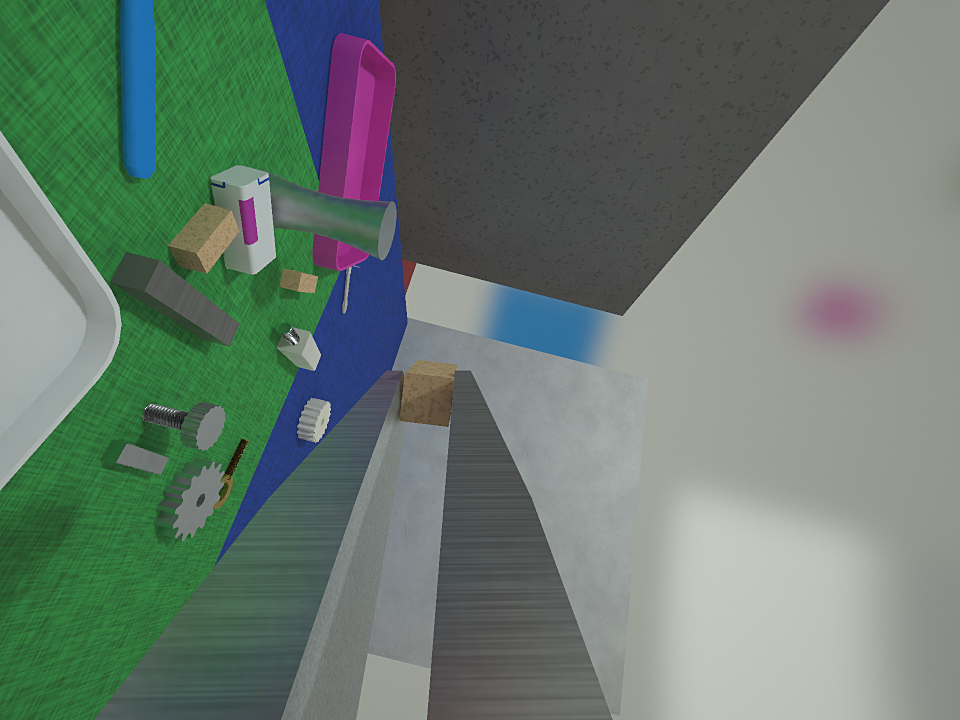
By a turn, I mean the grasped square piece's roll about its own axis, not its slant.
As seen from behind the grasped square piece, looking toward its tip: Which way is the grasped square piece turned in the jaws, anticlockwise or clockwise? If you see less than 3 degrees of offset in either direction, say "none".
clockwise
